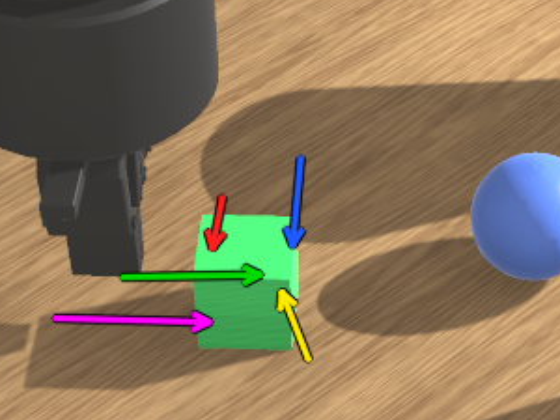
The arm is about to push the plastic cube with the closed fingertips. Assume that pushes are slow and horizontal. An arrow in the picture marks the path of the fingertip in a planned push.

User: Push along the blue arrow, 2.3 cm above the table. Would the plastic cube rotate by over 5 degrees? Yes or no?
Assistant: Yes
